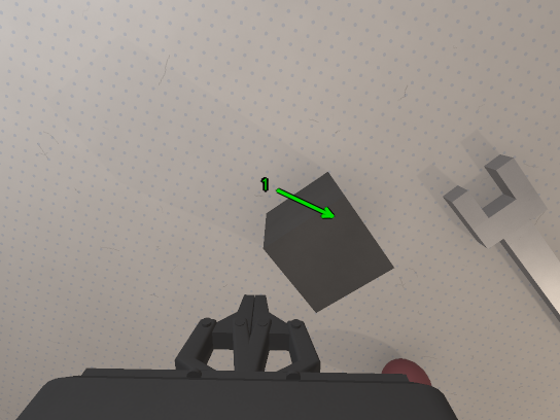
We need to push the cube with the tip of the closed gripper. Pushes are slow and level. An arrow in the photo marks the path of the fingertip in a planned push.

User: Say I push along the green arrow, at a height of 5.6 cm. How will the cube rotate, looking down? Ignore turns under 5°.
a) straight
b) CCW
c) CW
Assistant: c
